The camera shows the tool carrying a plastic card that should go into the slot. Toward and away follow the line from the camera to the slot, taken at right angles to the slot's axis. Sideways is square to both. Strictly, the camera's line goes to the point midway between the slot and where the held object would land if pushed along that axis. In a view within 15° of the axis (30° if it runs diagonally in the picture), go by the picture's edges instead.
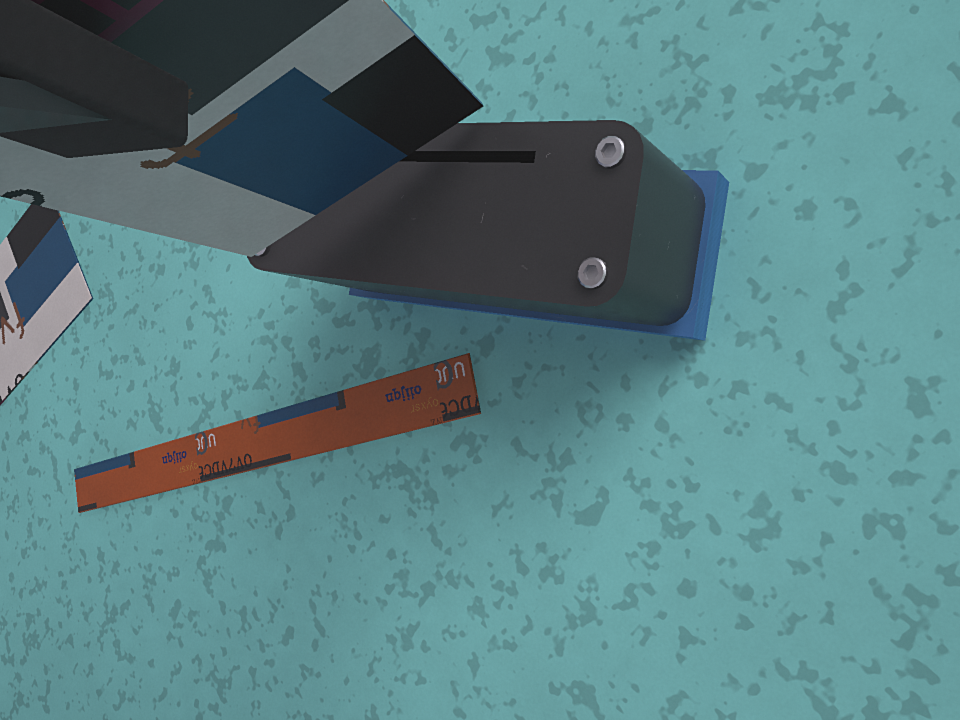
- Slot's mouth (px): [407, 156]
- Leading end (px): [361, 183]
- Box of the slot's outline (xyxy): [302, 150, 534, 162]
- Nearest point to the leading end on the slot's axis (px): [386, 146]
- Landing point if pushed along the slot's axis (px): [383, 191]
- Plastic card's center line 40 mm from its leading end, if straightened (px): [183, 116]

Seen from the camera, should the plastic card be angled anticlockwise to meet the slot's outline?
No

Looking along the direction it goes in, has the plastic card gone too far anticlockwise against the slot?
Yes

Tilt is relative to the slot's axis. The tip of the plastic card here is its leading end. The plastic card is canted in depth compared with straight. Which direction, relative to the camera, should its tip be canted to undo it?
Toward the camera

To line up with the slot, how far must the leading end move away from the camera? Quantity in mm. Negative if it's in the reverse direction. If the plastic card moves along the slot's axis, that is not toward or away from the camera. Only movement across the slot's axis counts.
-2.5

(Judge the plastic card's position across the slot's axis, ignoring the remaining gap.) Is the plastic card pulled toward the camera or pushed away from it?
pushed

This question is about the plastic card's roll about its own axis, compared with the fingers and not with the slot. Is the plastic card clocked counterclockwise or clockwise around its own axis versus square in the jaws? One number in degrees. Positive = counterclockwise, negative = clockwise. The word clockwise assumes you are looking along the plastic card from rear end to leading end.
+28
